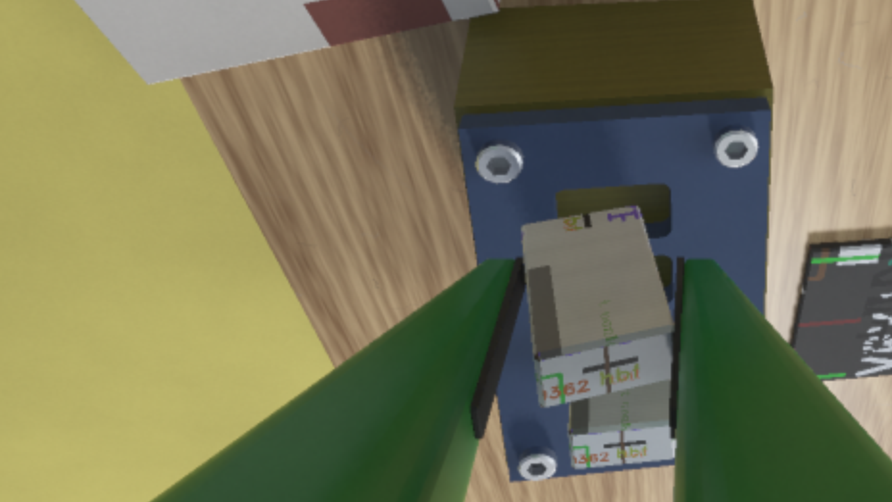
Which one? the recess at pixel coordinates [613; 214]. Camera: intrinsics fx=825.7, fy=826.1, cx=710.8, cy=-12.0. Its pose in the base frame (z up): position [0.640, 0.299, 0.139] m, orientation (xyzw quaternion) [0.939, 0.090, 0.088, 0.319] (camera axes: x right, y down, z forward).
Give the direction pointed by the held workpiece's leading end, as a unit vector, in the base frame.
[-0.11, -0.27, -0.96]
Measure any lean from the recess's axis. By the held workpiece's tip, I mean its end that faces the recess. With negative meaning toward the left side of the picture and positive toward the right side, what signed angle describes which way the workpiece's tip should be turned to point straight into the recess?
+9°
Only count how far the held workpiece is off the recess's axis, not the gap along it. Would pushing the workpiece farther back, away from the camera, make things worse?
No
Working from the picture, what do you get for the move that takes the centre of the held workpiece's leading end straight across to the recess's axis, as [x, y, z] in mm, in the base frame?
[5.4, -6.5, 1.9]
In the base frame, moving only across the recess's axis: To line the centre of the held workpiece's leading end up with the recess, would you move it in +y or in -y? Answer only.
-y
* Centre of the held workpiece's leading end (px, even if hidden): (582, 236)
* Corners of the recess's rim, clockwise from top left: (552, 190), (670, 182), (672, 237), (557, 245)
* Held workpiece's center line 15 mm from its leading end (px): (597, 317)
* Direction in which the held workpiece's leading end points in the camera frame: [-0.27, -0.39, 0.88]
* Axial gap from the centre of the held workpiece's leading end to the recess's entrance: 13.7 mm
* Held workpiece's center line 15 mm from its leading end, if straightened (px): (578, 319)
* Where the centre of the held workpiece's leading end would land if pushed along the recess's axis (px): (584, 176)
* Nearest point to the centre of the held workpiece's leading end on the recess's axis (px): (614, 277)
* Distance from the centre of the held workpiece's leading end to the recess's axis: 8.6 mm
